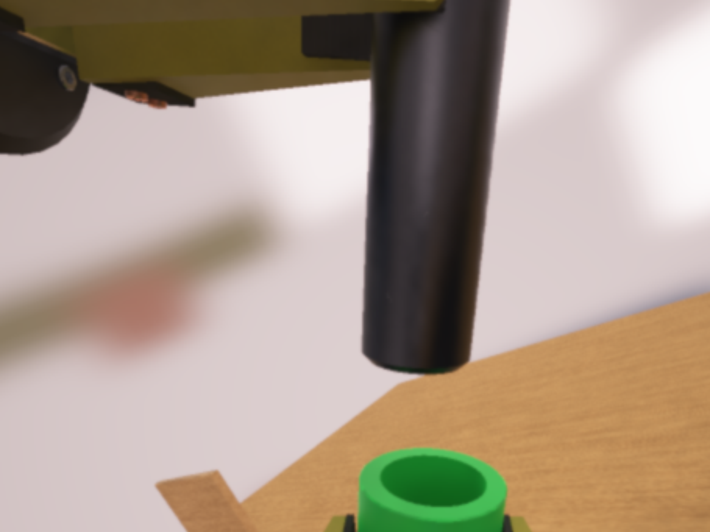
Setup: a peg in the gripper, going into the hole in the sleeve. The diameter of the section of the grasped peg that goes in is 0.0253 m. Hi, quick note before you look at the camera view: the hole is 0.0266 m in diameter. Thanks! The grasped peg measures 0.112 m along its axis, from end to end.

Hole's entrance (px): (433, 478)
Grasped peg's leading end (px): (415, 361)
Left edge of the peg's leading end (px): (369, 358)
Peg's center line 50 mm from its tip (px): (433, 116)
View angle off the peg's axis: 75°
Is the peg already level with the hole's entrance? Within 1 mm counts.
No
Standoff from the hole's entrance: 28.8 mm
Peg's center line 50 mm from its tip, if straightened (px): (433, 116)
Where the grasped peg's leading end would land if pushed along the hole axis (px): (407, 472)
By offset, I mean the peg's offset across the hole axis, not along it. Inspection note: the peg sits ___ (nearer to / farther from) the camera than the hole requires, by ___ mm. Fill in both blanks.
Farther from, 2.2 mm
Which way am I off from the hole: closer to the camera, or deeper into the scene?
Deeper into the scene.
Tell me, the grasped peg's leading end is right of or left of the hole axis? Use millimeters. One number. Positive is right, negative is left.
-6.7
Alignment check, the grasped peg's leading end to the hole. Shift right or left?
Right
